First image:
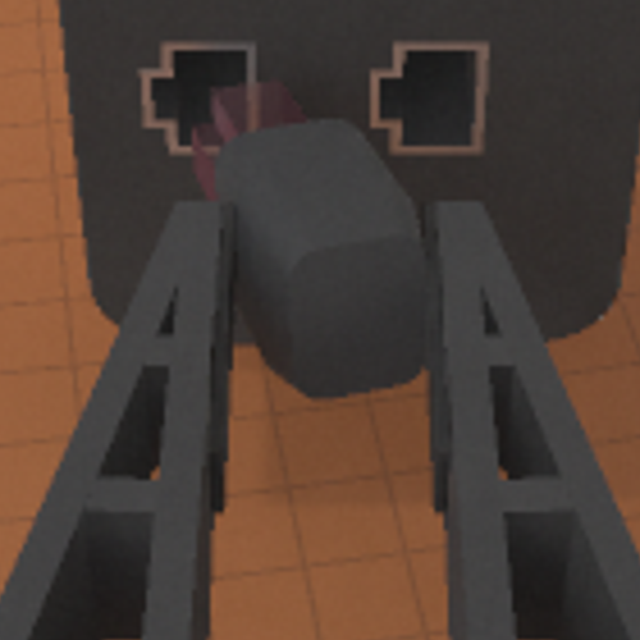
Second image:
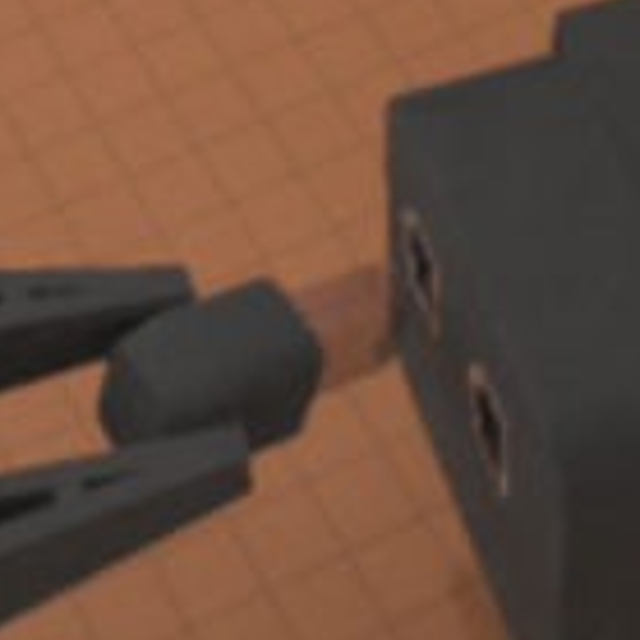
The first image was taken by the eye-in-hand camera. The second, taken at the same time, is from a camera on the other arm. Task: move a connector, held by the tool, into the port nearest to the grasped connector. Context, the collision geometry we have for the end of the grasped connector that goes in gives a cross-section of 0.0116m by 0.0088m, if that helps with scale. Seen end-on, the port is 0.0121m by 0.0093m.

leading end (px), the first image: x=249, y=139
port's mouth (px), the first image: x=211, y=99
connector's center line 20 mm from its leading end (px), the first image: x=306, y=233
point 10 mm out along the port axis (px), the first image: x=206, y=169
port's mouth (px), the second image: x=423, y=272
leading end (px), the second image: x=387, y=312
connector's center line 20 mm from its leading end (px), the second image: x=246, y=369
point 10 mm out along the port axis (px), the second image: x=342, y=295
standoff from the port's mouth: 6 mm
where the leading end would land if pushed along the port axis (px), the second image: x=435, y=299
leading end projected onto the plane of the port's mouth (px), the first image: x=250, y=99

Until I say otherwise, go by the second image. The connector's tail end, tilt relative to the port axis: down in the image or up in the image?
down

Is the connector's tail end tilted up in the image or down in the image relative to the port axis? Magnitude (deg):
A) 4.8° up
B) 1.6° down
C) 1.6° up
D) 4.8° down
D

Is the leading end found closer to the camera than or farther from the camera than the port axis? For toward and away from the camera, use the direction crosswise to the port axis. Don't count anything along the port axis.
closer

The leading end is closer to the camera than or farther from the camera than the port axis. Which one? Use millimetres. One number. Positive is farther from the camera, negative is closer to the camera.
-2

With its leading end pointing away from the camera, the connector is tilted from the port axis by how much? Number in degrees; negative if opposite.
+23.0

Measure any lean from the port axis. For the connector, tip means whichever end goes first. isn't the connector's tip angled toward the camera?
no

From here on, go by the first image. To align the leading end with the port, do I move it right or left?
left

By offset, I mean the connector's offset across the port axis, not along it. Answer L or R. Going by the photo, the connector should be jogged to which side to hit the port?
L
